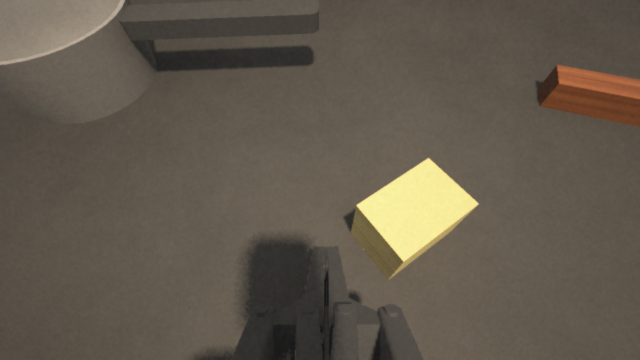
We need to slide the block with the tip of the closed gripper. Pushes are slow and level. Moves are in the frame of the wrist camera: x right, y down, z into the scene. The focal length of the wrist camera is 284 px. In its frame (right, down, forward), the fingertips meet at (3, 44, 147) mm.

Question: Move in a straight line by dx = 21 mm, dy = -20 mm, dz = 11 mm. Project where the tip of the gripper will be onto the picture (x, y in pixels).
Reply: (363, 223)

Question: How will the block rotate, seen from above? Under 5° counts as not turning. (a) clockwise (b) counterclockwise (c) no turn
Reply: a

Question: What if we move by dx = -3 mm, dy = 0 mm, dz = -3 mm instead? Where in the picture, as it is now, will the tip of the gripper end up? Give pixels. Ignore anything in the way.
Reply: (319, 266)

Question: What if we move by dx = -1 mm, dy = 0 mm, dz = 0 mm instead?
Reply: (323, 264)

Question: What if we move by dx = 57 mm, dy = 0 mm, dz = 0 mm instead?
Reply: (436, 264)
